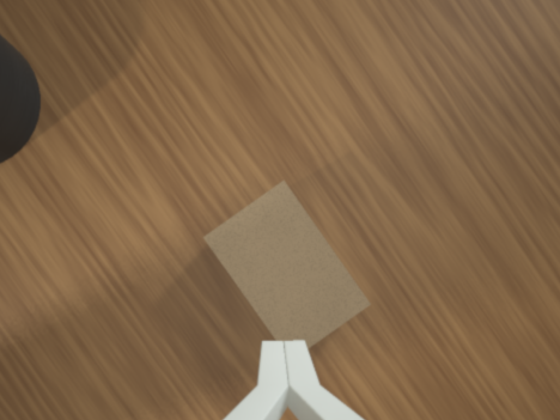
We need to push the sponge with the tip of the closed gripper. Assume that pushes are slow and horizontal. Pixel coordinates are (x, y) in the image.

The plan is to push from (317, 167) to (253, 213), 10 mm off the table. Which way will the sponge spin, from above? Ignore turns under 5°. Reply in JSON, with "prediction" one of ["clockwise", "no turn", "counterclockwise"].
{"prediction": "counterclockwise"}

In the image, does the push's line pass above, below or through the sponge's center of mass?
Above it

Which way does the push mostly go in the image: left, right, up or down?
left
